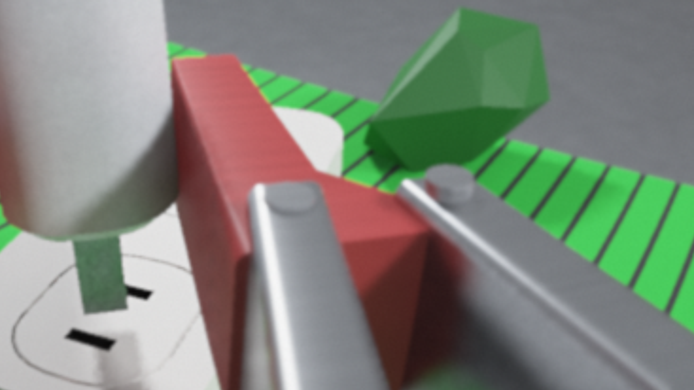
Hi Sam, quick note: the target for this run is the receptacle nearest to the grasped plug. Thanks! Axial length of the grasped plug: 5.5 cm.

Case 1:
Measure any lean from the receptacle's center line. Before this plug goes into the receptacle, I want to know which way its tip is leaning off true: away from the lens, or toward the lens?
Toward the lens
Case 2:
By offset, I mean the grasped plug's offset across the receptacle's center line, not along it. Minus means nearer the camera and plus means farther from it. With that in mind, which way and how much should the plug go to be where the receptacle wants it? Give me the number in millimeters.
+1.0 mm
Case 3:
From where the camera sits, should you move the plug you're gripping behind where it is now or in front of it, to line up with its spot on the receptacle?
Behind
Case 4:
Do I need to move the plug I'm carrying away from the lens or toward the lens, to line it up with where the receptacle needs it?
I need to move it away from the lens.
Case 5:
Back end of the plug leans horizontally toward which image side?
Left
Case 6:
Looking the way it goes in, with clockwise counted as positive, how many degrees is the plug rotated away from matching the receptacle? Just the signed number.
-30.6
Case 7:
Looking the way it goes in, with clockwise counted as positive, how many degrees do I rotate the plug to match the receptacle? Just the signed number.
+30.6
